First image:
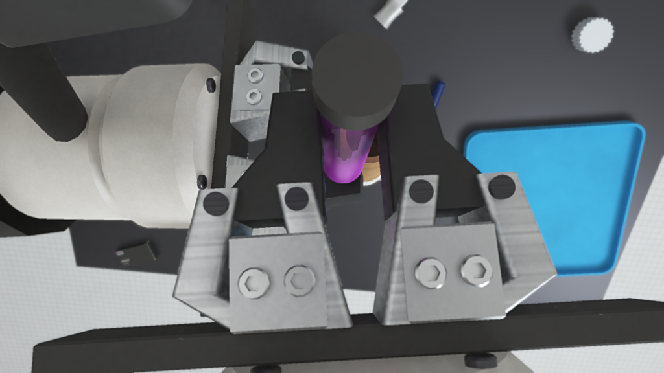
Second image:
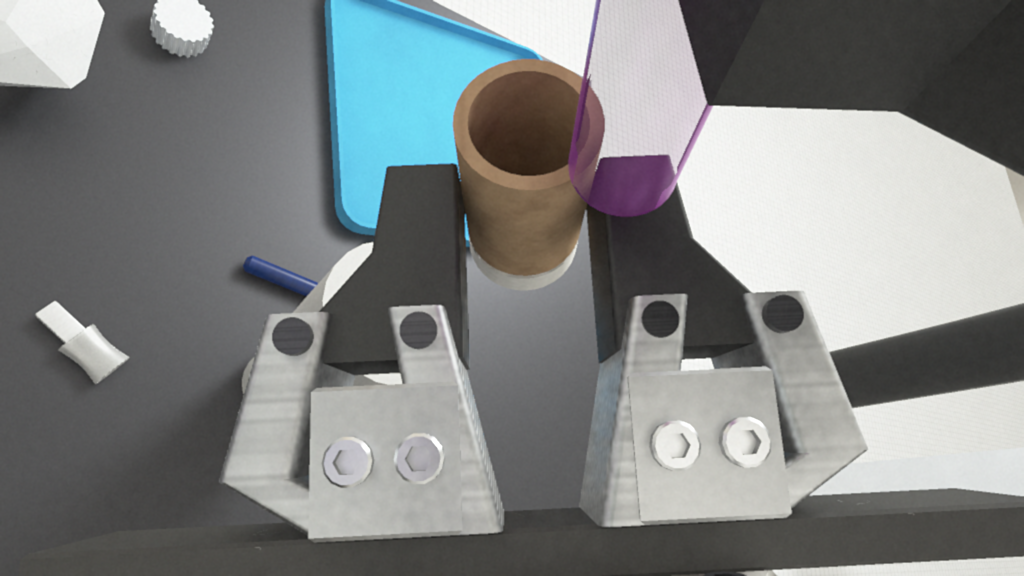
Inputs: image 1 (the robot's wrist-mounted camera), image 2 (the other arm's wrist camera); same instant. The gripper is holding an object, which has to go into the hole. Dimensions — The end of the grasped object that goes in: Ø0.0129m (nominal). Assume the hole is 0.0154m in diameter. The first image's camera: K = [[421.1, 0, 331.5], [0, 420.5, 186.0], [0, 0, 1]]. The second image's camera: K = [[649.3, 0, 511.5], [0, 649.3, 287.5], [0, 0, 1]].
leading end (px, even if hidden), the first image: (342,164)
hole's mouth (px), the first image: (369,134)
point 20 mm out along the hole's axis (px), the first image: (374,112)
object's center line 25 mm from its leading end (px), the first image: (346,141)
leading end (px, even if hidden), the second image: (621,172)
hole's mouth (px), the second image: (528,121)
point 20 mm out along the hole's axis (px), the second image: (534,3)
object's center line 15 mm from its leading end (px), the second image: (646,92)
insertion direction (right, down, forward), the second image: [0.00, 0.33, 0.94]
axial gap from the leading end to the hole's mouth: 1.3 mm
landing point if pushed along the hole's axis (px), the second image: (619,177)
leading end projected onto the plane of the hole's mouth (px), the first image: (342,165)

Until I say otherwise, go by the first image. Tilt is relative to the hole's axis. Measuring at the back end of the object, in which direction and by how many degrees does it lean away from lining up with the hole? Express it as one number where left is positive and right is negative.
-2°

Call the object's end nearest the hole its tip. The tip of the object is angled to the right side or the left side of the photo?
It is angled to the left side.

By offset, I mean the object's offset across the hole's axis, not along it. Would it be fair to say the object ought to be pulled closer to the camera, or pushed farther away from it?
pushed

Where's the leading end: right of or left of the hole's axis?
left

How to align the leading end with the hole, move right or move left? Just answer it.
right

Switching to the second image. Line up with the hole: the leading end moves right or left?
left
